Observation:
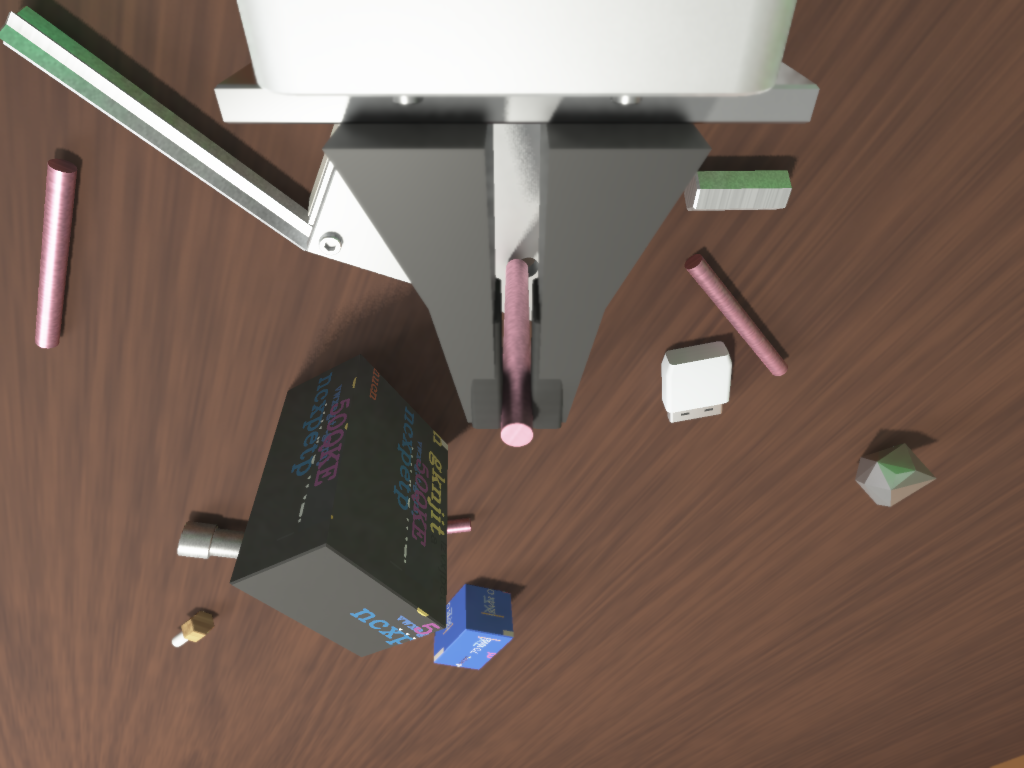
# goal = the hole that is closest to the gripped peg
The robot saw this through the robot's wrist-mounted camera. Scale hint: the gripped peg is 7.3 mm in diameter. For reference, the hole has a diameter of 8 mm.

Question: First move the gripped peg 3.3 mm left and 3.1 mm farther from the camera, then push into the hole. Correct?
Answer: Not yet. That move goes the wrong way. Tilt the gripped peg's tail end 9° right and 9° farther from the camera, pivoting on its leading end. Shift the gripped peg 3.3 mm right and 3.1 mm farther from the camera. Then guide it straight in.
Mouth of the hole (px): (527,267)
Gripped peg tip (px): (516,269)
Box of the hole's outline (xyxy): [515, 257, 538, 277]
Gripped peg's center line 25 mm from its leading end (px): (516,311)
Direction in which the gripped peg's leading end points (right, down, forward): [0.00, -0.63, 0.77]
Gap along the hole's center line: 2.9 mm
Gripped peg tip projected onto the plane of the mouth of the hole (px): (515,264)
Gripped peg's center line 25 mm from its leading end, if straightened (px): (533,317)
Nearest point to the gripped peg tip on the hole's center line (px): (528,272)
